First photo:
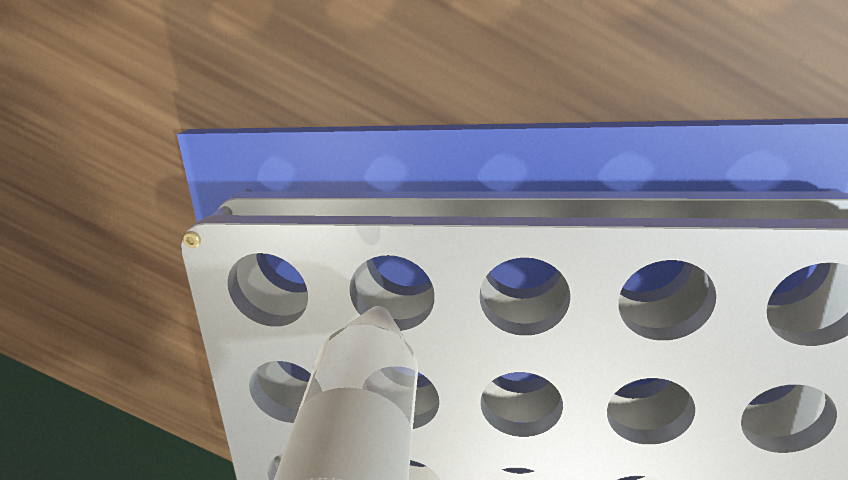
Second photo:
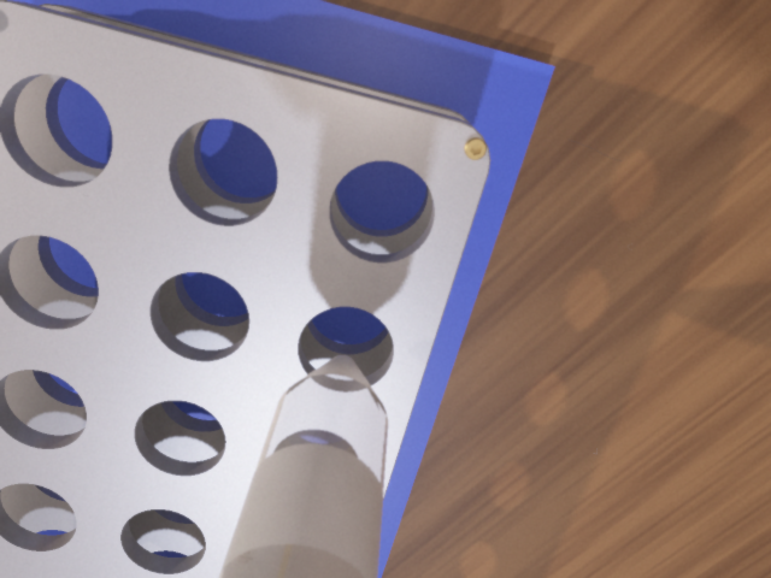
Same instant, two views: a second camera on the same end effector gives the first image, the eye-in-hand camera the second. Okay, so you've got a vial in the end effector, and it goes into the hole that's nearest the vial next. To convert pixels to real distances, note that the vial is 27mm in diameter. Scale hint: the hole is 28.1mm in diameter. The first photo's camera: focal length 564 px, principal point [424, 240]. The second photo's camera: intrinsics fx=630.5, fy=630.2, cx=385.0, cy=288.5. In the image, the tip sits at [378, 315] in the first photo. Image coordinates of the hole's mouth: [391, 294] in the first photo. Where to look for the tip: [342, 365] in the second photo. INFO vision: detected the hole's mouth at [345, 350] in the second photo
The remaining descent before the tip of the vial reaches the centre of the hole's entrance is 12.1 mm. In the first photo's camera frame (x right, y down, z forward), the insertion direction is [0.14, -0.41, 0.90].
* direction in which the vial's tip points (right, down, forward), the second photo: [0.05, -0.44, 0.90]
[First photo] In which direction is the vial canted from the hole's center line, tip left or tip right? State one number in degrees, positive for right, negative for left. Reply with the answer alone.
-5.4
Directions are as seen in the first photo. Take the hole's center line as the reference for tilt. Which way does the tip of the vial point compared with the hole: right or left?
Left
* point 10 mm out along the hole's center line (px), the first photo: [385, 310]
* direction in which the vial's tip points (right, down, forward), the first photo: [0.05, -0.44, 0.90]
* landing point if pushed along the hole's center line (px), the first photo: [386, 295]
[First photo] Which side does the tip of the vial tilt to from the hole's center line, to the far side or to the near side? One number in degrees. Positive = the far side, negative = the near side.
-0.3
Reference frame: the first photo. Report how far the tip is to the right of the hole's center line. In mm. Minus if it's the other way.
-1.4
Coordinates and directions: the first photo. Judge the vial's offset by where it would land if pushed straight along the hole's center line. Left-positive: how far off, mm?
1.4 mm
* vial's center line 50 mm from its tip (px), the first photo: [351, 439]
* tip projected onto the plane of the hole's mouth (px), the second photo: [345, 344]
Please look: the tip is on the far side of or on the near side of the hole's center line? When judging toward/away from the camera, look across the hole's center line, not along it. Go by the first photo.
far side
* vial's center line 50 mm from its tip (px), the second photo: [315, 503]
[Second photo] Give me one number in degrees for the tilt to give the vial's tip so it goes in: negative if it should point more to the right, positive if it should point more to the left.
+3.0°
